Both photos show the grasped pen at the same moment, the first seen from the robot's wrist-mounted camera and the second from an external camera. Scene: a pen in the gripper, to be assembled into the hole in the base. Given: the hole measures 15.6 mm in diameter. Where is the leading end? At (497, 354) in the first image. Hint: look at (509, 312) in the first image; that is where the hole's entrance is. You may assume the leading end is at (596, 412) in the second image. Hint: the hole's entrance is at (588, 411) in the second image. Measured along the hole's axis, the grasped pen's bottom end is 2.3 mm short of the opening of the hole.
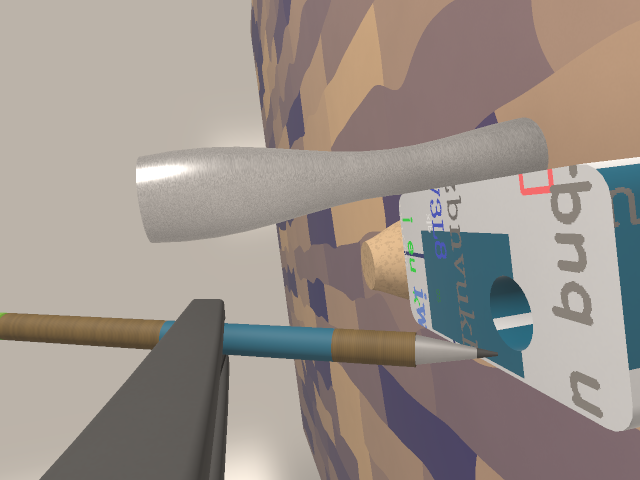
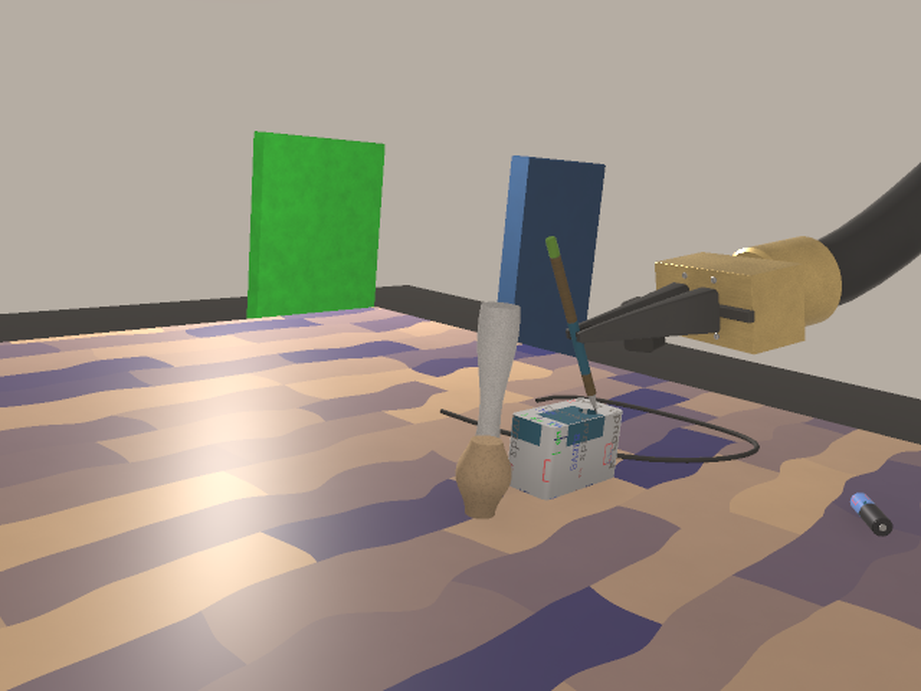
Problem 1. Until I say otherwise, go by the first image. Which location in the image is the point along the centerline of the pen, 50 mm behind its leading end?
(276, 341)

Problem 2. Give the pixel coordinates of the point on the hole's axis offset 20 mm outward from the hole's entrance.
(418, 328)

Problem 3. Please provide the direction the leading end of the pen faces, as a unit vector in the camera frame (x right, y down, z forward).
[0.97, -0.01, -0.26]

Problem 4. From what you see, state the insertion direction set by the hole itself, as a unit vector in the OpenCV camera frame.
[0.98, -0.13, 0.17]

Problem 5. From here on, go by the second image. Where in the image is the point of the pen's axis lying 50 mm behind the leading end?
(581, 356)

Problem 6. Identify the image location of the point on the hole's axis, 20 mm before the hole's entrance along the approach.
(591, 386)

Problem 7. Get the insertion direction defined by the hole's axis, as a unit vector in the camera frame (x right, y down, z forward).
[-0.09, 0.97, 0.21]

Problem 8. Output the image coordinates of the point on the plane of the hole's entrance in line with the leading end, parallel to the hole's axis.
(595, 415)

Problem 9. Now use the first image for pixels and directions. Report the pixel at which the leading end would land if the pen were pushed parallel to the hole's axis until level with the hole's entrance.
(507, 352)

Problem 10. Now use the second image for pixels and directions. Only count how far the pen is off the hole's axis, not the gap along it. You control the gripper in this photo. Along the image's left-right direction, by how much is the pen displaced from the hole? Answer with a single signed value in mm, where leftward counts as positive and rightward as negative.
-6 mm

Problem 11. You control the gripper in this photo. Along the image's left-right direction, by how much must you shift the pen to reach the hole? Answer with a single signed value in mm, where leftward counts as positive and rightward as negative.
+6 mm

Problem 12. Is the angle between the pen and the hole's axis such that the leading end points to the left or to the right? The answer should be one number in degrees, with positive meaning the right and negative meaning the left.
19

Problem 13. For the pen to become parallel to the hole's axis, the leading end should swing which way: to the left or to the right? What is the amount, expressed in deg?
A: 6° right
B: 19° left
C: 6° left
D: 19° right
B

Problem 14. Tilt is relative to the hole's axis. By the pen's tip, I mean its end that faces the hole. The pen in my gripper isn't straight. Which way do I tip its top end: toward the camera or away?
Away from the camera.

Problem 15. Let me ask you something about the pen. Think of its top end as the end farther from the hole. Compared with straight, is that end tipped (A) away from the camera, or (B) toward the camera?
B

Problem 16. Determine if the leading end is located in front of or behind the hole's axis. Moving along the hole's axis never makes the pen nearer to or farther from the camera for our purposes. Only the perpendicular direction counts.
in front

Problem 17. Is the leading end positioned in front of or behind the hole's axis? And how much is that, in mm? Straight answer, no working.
in front, 7 mm

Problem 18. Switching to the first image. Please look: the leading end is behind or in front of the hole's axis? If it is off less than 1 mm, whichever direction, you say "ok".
behind

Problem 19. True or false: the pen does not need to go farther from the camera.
True
